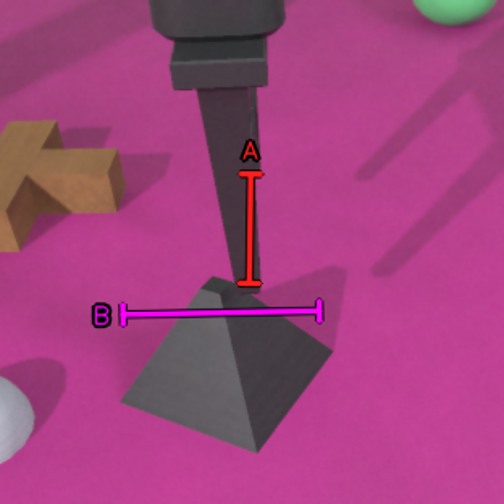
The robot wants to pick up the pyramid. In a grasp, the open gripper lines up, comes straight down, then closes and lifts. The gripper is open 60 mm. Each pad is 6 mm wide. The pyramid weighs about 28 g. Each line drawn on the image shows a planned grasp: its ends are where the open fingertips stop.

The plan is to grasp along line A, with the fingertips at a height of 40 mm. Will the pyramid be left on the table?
Yes
